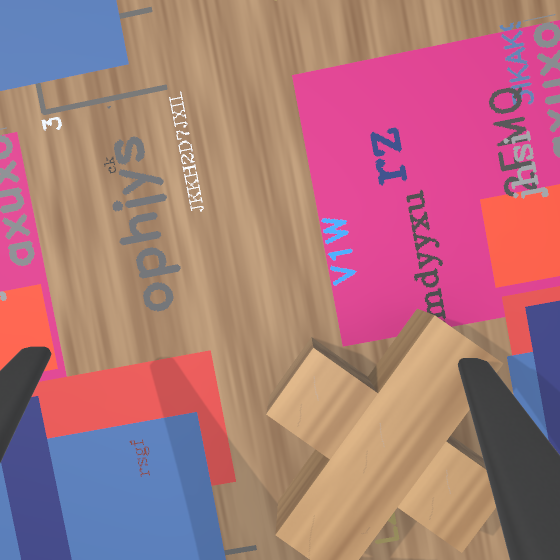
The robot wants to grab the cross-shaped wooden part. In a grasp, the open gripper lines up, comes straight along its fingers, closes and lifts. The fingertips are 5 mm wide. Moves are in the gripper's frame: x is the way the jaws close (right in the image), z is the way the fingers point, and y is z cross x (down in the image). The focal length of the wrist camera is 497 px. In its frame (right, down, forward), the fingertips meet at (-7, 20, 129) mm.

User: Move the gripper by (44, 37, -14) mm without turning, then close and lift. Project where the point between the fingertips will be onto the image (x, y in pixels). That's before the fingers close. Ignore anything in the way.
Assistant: (406, 483)

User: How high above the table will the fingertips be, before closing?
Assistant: 18 mm

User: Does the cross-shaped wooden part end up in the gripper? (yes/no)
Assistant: no
